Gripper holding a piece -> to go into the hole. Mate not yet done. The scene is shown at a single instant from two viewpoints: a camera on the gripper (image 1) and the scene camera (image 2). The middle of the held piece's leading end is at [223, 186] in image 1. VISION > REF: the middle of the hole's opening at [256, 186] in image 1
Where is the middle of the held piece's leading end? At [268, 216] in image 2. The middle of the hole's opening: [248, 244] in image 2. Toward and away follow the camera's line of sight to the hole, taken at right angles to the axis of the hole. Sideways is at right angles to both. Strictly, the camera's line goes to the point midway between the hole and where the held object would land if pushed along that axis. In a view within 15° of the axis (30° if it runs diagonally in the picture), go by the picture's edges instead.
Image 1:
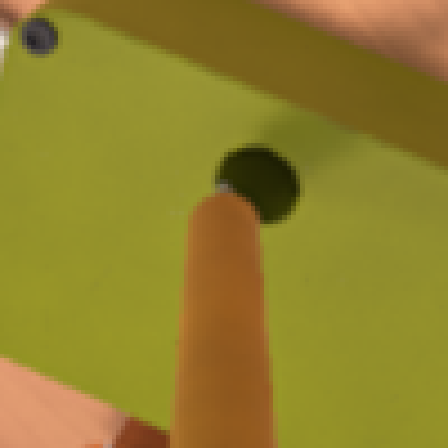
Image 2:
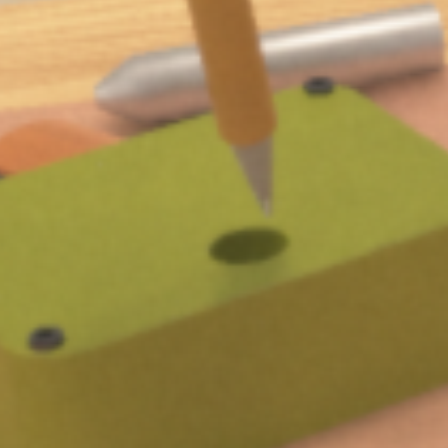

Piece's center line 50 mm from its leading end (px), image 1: [223, 296]
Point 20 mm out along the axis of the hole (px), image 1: [218, 248]
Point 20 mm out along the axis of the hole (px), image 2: [235, 133]
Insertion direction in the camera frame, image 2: [0.09, 0.96, 0.27]
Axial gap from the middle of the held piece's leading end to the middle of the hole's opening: 3.6 mm
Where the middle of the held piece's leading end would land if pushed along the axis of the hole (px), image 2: [271, 236]
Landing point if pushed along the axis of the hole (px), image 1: [230, 176]

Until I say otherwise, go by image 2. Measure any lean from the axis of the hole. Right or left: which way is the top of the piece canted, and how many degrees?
Left, 5 degrees

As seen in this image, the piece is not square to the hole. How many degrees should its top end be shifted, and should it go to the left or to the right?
5 degrees, to the right

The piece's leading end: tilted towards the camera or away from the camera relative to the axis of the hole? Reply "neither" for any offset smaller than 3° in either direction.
Away

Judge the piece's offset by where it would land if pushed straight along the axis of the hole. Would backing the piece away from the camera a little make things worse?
Yes

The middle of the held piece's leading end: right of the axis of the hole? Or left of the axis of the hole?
Right

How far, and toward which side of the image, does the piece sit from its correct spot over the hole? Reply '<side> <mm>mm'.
right 3.9mm

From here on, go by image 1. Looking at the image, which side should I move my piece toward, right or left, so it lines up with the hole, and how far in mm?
Right, 4.3 mm

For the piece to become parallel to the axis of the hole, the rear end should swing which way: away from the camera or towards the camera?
Away

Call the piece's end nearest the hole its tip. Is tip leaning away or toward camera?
away
